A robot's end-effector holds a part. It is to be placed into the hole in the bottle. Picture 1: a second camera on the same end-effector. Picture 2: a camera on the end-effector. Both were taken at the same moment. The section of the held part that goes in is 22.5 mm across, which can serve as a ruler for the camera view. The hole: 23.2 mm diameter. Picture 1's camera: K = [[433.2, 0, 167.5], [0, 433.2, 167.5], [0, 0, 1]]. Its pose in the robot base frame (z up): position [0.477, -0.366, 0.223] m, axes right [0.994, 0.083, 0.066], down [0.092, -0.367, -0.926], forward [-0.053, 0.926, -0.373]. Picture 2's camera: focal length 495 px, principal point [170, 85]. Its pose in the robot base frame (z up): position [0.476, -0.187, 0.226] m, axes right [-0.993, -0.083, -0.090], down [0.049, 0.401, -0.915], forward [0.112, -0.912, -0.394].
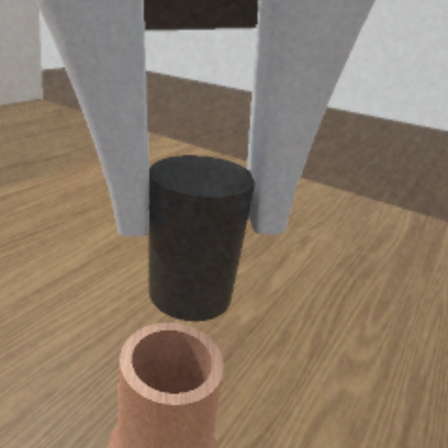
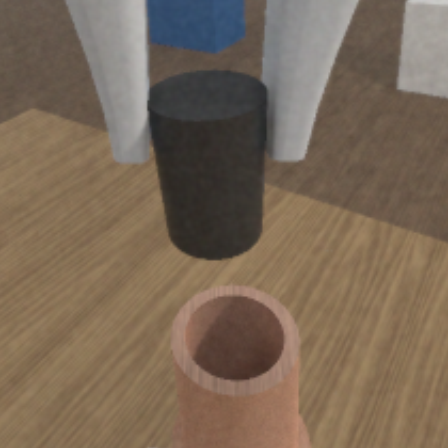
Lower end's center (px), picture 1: [189, 292]
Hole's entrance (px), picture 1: [171, 359]
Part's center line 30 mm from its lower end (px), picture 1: [200, 184]
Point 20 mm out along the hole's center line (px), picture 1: [177, 302]
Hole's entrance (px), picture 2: [234, 334]
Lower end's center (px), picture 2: [214, 226]
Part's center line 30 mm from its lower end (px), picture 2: [206, 104]
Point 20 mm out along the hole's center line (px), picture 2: [230, 268]
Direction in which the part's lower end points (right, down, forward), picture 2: [0.09, 0.91, 0.39]
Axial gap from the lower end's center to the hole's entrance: 27.6 mm
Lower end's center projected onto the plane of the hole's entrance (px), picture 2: [220, 316]
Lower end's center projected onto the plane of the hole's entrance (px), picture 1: [181, 374]

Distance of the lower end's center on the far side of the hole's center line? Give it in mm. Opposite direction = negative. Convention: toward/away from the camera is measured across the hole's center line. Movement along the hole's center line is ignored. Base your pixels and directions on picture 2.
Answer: 5.0

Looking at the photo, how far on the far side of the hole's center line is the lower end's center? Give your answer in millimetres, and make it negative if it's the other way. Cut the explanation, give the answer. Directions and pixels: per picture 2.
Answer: 5.0

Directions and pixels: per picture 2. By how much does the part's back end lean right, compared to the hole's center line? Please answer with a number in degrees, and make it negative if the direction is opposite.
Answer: 0.1
